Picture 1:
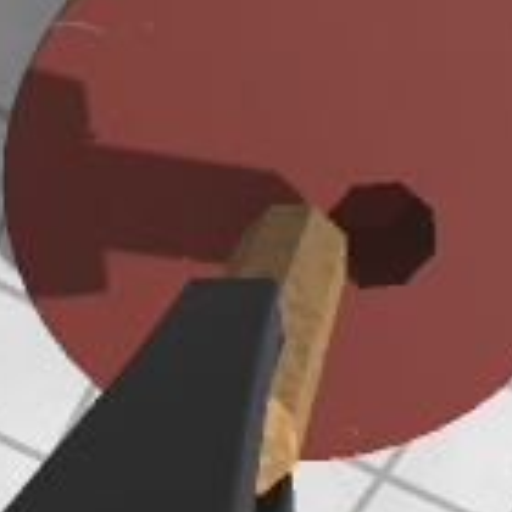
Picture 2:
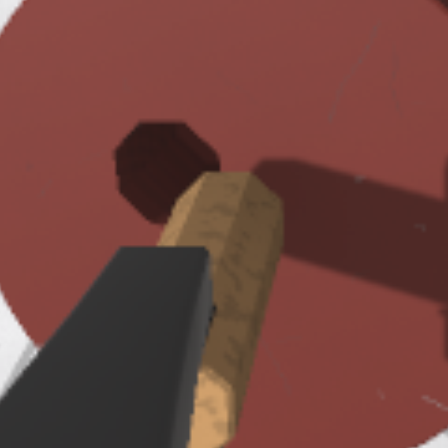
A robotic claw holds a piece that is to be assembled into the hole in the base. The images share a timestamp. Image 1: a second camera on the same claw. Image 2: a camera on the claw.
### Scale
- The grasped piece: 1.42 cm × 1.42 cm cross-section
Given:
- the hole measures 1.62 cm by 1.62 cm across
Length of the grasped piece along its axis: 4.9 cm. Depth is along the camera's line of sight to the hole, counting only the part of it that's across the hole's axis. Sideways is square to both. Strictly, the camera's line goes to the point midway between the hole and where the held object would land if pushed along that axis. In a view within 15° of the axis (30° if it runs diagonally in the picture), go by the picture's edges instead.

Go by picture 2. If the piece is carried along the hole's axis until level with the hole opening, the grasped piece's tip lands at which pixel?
(251, 193)

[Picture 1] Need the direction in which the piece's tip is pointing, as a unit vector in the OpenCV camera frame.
[0.02, -0.45, 0.89]

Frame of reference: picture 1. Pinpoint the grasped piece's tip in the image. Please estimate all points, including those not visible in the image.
(295, 251)

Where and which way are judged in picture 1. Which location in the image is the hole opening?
(379, 235)

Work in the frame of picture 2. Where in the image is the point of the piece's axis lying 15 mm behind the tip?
(214, 267)

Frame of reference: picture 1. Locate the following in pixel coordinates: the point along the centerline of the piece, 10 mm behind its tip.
(284, 281)

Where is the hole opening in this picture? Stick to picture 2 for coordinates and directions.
(167, 174)

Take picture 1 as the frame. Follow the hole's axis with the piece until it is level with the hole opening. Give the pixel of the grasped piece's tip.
(292, 228)

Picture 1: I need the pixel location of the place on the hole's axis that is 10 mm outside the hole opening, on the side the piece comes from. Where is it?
(386, 262)

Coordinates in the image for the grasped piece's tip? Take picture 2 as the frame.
(231, 219)

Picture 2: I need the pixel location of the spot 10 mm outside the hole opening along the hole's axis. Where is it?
(141, 202)

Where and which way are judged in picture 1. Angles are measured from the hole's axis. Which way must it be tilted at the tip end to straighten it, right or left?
left

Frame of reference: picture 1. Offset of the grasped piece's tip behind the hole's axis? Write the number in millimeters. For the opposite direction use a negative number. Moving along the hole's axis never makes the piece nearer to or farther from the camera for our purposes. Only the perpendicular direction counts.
-3.6

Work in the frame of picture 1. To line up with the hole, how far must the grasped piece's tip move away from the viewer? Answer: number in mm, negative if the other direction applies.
3.6
